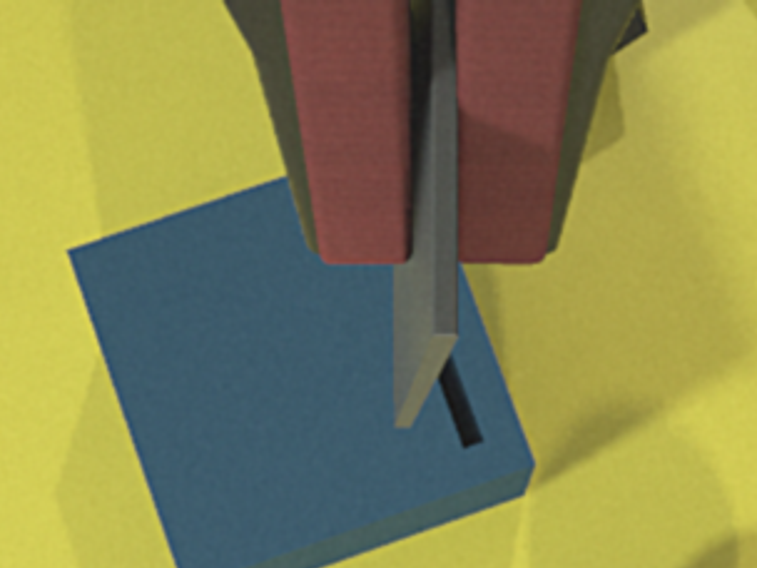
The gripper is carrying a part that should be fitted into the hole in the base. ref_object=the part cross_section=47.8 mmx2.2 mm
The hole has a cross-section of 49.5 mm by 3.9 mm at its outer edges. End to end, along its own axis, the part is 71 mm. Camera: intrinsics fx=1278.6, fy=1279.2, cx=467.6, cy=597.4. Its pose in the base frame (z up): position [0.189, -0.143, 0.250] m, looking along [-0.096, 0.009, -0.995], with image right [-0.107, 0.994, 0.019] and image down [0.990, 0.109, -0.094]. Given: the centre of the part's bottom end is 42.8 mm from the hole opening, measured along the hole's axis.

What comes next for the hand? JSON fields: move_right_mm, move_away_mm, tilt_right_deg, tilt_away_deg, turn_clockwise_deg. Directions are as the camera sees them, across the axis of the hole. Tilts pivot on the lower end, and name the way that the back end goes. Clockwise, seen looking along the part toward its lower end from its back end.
{"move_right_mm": 3.1, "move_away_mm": 5.5, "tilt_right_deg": -4, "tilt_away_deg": 7, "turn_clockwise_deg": -20}
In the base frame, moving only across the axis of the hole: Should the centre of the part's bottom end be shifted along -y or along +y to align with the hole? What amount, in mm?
+y, 2.1 mm
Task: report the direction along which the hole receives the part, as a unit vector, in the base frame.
[0.00, 0.00, -1.00]
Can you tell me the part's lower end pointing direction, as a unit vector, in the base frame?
[-0.10, -0.10, -0.99]
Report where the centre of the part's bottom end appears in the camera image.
(401, 257)
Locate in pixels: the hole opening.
(425, 314)
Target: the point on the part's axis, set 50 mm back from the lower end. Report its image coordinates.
(427, 137)
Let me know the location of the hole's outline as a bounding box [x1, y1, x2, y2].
[367, 181, 484, 449]
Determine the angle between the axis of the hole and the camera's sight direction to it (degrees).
18°
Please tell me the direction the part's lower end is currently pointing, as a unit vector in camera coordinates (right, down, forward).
[-0.10, -0.02, 0.99]
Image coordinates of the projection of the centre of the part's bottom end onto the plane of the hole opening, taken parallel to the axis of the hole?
(409, 345)
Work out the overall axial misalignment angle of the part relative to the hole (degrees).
8°
